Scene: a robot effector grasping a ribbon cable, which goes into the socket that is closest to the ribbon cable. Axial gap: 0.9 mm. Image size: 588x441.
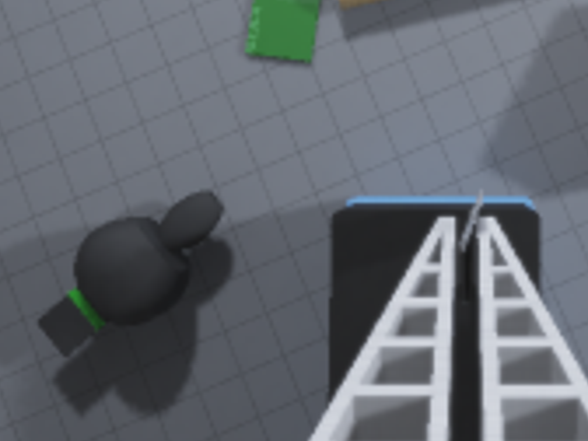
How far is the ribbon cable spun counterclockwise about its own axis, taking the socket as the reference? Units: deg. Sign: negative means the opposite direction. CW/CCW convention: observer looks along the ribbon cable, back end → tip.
-20
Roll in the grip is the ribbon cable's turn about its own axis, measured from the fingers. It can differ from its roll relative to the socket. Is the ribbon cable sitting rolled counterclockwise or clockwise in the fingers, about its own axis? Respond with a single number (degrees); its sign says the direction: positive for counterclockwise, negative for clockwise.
-20
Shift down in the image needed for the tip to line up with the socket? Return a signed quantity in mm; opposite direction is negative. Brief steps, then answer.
Tip at (470, 217), socket at (466, 272)
Gap along the axis ≈ 0.9 mm
Pushed straight in, it lands at (470, 217)
Its miss has a component of 55.6 px up in the image
Scale that way ≈ 3.67 px/mm
Offset = 55.6 / 3.67 = 15.1 mm
Answer: 15.1
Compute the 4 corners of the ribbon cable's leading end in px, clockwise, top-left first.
(479, 191), (481, 191), (461, 243), (460, 242)
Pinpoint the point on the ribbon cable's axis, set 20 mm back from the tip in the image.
(471, 223)
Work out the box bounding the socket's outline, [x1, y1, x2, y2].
[463, 242, 469, 303]
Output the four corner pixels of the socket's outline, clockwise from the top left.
(463, 242), (469, 242), (469, 303), (463, 303)
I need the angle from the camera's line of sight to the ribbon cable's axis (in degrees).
4
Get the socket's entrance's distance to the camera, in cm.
23.4 cm
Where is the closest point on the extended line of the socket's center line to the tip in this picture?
(466, 273)
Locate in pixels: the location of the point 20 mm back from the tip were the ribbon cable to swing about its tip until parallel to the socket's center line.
(471, 223)
